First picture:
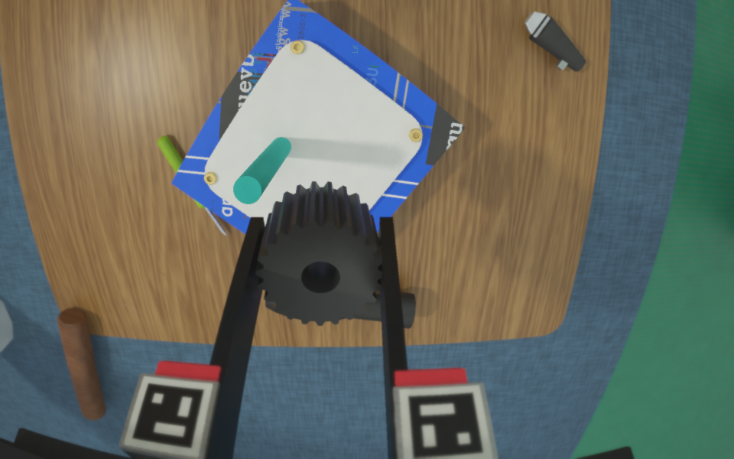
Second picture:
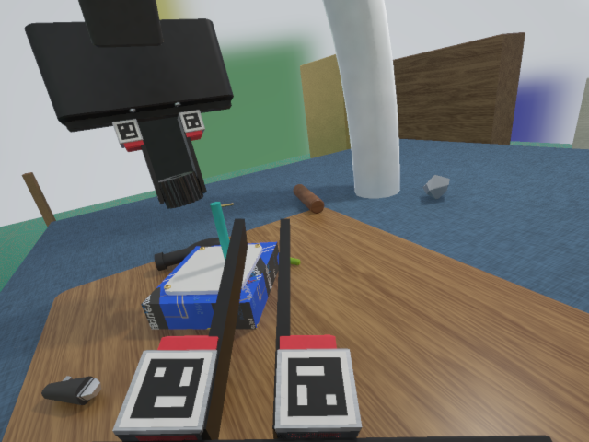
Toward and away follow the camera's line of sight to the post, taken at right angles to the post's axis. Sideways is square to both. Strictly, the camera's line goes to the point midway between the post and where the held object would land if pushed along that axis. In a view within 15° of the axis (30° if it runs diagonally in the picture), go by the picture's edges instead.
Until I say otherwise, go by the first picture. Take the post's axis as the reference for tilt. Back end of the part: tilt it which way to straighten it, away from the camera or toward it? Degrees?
Toward the camera, 3.2°

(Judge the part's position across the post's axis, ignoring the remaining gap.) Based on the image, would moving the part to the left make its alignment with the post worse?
No

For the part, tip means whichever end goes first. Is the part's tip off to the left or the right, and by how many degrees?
The left, 6.4°

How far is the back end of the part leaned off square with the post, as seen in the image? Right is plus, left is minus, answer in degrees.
6.4°
